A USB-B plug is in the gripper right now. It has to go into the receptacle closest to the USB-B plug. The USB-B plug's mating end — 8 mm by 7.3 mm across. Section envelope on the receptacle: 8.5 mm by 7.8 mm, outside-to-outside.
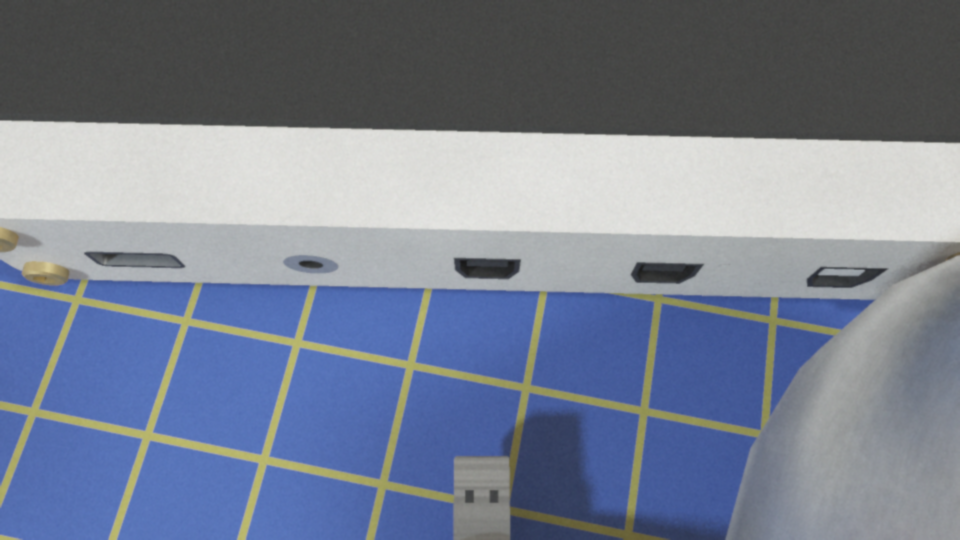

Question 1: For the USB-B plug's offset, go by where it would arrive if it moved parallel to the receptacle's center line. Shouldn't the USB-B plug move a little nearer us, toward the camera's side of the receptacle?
Yes

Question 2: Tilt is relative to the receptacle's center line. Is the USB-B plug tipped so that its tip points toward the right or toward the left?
Its tip points toward the left.

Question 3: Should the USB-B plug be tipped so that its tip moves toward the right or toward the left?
Its tip should move toward the right.

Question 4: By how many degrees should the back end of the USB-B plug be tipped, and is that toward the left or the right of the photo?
2°, toward the left.
